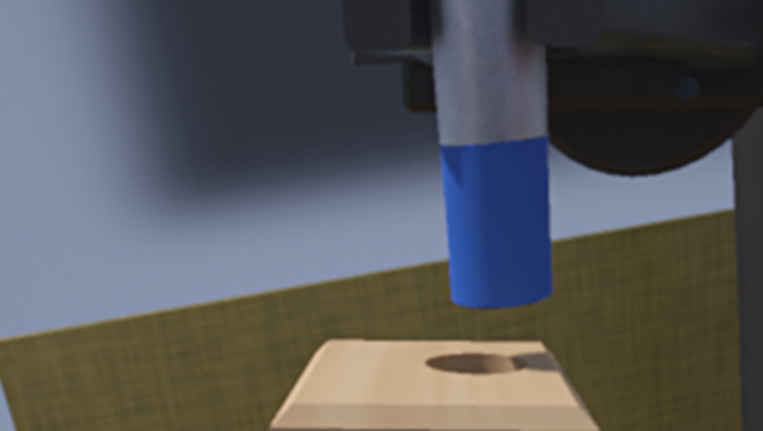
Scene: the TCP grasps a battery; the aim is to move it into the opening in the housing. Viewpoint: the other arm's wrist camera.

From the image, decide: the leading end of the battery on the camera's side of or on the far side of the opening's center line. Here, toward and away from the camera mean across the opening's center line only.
Far side

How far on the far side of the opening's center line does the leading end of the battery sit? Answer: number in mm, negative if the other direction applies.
+3.0

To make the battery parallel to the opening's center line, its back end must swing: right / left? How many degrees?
Right, 5 deg

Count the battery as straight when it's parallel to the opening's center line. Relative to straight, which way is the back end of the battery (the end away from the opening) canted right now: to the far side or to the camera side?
Camera side

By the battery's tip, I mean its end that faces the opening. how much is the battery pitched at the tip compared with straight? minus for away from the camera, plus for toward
-5°

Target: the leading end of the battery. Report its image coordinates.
(502, 297)

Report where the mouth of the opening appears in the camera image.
(476, 363)

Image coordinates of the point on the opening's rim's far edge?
(477, 353)

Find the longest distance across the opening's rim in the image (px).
103 px

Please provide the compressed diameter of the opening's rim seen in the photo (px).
22 px

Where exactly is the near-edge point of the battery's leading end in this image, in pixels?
(502, 309)

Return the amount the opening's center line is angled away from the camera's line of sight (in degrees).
78 deg

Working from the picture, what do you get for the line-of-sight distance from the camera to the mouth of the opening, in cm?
12.9 cm

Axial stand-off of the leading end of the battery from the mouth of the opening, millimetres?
9.0 mm

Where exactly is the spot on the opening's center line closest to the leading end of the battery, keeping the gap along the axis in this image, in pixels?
(478, 299)

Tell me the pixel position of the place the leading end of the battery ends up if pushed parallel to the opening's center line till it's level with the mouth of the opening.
(499, 359)
